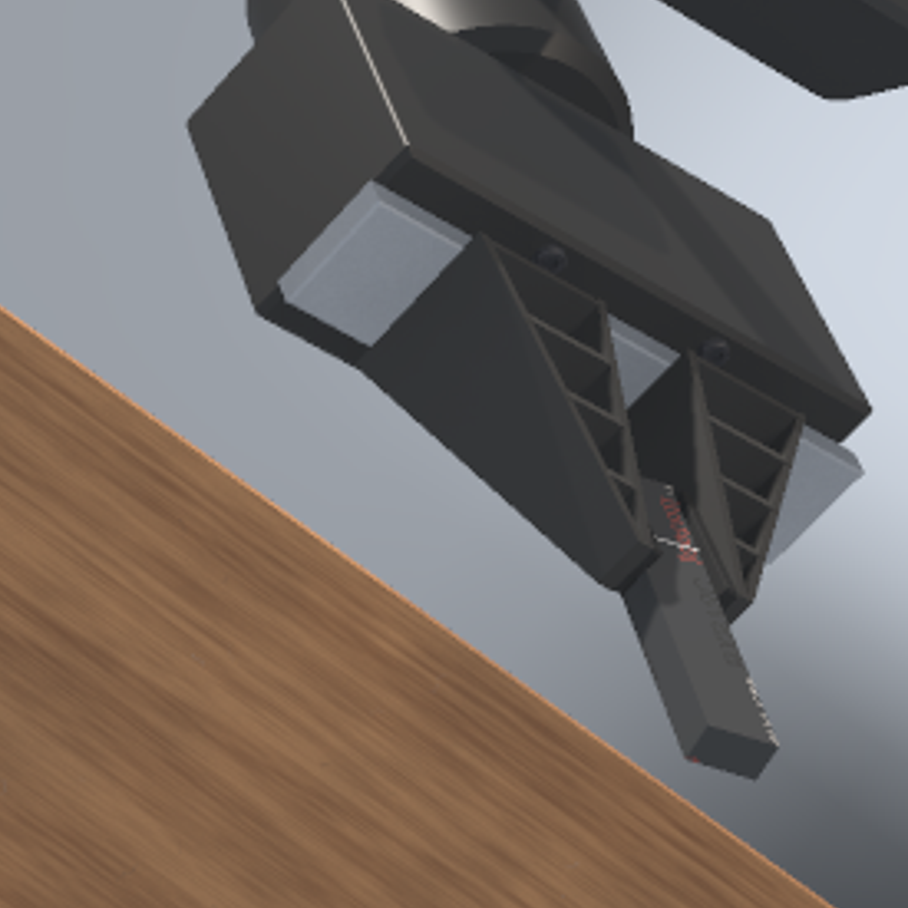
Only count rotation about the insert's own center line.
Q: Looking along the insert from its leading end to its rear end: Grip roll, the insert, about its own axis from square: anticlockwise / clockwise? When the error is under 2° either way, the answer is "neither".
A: Anticlockwise
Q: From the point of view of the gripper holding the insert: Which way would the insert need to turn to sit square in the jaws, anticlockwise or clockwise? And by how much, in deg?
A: 13° anticlockwise
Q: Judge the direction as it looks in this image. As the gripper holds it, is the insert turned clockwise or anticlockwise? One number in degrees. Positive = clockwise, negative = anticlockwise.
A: -13
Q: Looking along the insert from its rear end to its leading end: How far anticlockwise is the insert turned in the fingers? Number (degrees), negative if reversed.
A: -13
